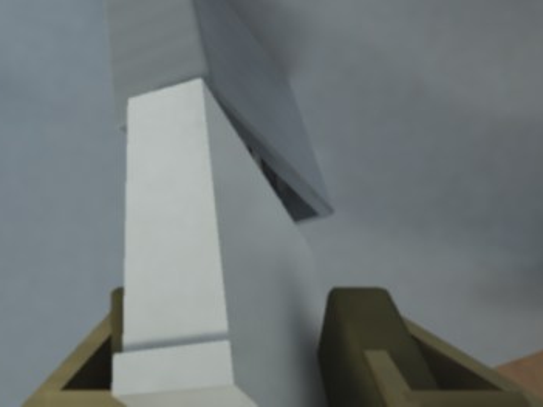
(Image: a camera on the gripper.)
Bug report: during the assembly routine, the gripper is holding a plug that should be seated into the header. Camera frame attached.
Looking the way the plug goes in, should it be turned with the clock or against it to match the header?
Against it
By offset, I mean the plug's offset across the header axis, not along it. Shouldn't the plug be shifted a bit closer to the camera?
No
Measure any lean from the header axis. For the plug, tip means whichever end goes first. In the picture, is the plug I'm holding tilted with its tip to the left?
No
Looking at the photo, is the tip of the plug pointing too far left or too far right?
It's pointing too far right.
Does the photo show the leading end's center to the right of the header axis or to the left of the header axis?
Left
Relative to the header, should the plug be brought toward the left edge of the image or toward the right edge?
It should be brought toward the right edge.
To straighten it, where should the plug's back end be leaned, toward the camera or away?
It should be leaned away from the camera.
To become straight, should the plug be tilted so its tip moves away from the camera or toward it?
It should be tilted so its tip moves toward the camera.
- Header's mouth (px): (241, 178)
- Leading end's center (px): (231, 181)
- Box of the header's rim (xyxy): [136, 104, 320, 230]
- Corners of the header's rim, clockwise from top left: (136, 129), (205, 104), (320, 215), (266, 230)
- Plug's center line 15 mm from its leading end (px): (255, 361)
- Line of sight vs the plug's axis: 60°
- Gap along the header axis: 2.5 mm
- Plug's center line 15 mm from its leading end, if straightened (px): (274, 367)
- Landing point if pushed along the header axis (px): (225, 157)
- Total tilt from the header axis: 9°
